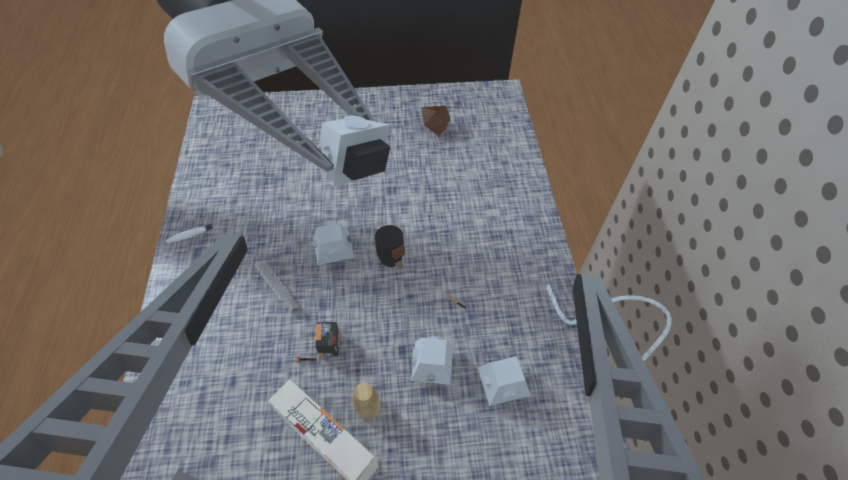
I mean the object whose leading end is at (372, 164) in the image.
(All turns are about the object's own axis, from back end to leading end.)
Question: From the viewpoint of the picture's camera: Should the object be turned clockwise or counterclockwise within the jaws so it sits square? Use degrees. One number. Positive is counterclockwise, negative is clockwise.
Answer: 13
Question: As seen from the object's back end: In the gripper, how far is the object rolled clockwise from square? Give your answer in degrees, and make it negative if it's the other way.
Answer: -13
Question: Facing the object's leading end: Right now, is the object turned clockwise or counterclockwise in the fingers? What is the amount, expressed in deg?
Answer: clockwise, 13 degrees
